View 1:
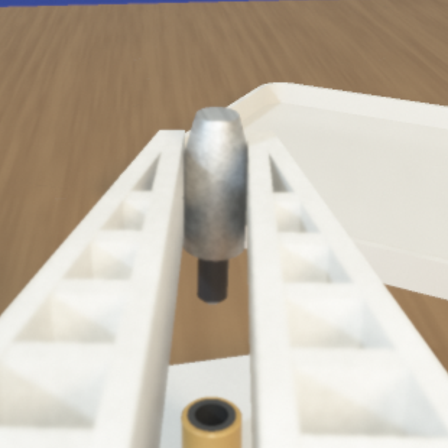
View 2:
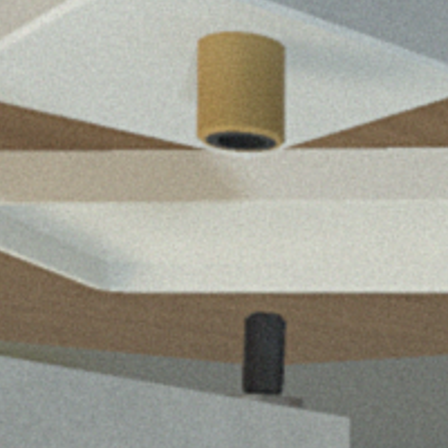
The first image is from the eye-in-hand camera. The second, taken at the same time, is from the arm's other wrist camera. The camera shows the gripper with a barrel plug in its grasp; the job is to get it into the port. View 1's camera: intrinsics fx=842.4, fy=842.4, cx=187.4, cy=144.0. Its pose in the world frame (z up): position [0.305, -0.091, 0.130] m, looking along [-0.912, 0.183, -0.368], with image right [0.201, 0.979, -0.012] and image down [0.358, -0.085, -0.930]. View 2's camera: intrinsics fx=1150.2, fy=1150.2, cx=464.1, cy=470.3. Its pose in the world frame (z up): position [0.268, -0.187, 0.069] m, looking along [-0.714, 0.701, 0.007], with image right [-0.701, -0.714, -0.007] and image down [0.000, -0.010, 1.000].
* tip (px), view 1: [212, 298]
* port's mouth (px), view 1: [211, 414]
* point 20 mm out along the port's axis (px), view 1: [211, 321]
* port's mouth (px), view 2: [241, 141]
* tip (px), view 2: [265, 313]
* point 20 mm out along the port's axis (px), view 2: [240, 297]
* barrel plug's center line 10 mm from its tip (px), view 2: [262, 389]
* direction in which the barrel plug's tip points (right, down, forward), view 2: [0.04, -1.00, 0.00]
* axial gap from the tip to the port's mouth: 21 mm
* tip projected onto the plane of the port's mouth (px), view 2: [266, 150]
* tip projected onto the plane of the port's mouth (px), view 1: [212, 396]
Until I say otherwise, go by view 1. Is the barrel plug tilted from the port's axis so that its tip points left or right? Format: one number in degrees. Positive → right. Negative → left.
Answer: -2
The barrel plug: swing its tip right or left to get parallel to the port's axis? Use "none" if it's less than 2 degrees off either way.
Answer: none
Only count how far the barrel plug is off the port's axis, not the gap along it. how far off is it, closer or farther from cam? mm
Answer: farther, 5 mm
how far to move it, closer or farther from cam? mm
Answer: closer, 5 mm
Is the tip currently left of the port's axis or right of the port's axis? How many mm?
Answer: 0 mm
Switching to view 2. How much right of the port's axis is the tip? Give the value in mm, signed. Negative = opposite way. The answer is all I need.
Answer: 3
